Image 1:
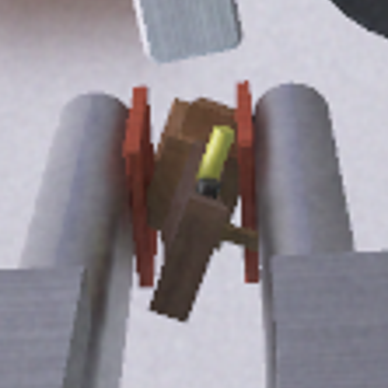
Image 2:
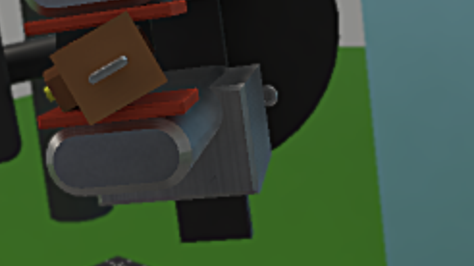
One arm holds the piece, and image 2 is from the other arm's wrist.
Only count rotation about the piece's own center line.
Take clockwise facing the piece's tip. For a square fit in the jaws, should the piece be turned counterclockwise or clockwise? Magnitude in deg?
22° clockwise
